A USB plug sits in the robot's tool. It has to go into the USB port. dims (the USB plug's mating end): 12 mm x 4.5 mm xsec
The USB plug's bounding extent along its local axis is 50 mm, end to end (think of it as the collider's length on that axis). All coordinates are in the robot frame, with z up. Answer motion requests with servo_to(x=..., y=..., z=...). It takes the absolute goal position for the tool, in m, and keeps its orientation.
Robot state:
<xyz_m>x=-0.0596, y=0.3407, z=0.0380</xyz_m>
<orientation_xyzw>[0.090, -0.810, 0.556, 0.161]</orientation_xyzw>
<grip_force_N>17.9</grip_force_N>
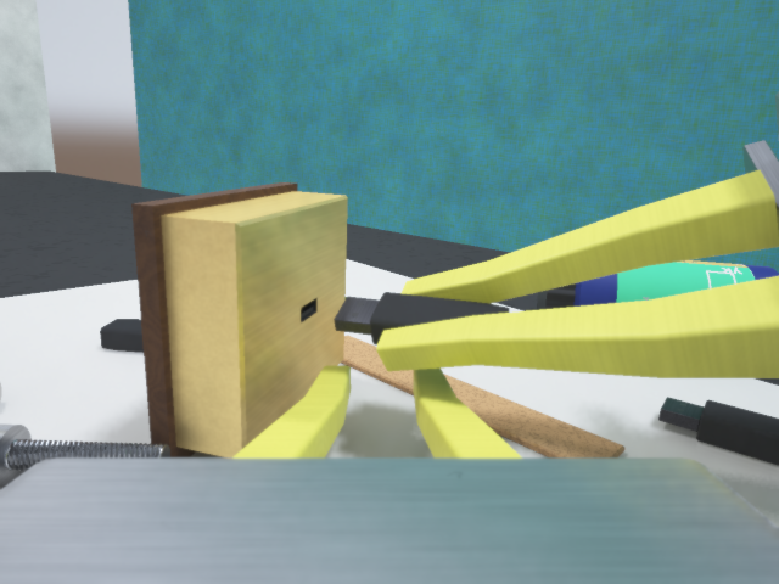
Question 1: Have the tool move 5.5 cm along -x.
servo_to(x=-0.1146, y=0.3407, z=0.0380)
